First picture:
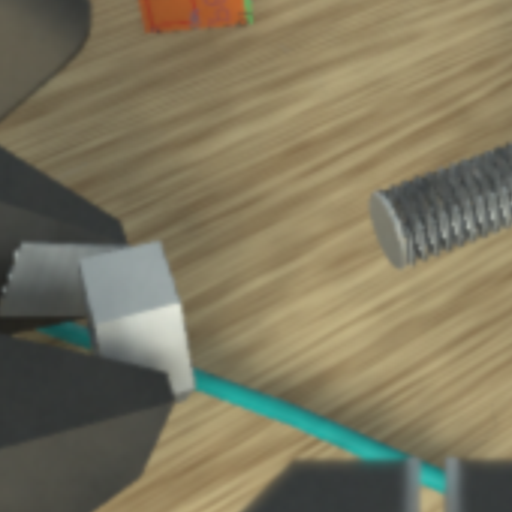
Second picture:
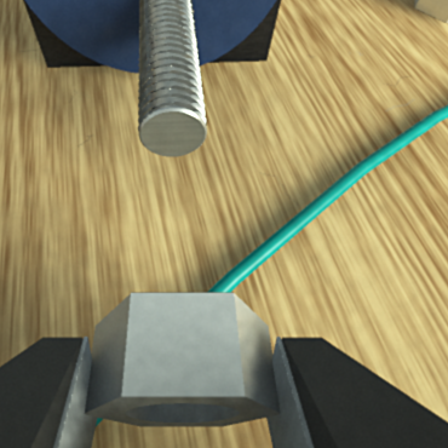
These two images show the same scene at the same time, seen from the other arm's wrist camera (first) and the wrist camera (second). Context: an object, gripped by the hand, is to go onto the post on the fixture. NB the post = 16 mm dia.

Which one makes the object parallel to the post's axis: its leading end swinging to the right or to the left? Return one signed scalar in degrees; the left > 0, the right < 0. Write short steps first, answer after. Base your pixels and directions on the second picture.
Leading end at (181, 324)
10 mm back along its center line: (182, 387)
If it were straight, that would be at (185, 388)
The difference has a component of 2.9 px to the left
At about 6.42 px/mm, that's 2.9 / 6.42 = 0.5 mm
Its back end leans asin(0.5 / 10) = 3° that way, so its leading end points to the right
So: 3

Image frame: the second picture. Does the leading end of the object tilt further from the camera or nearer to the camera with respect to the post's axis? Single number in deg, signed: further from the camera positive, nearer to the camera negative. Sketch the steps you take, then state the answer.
If it were straight, the object would be seen about 76° from end-on
It's seen about 70° from end-on
Its back end leans 76 - 70 = 6° nearer to the camera, so its leading end points further from the camera
So: 6

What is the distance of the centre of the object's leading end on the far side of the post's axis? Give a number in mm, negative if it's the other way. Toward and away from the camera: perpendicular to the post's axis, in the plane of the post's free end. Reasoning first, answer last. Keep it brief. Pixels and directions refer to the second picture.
The second picture: leading end at (181, 324), post at (173, 135)
The first picture: leading end at (174, 321), post at (385, 231)
Let g be the gap along the axis, d the offset away from the second picture's camera, and s the offset to the right in the second picture
s ≈ -0.2 mm
In the second picture it looks 31.7 mm out along the axis: 0.73 g + 0.69 d = 31.7
In the first picture it looks 39.9 mm out along the axis: 0.96 g + 0.2 d - 0.18 s = 39.9
Solving: g = 41.0 mm, d = 2.6 mm
So: 2.6
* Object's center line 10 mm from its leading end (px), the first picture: (115, 337)
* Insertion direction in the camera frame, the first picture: [0.89, -0.29, 0.34]
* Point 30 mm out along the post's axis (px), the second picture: (179, 258)
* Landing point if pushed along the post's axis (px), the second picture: (172, 145)
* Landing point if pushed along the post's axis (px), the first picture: (385, 241)
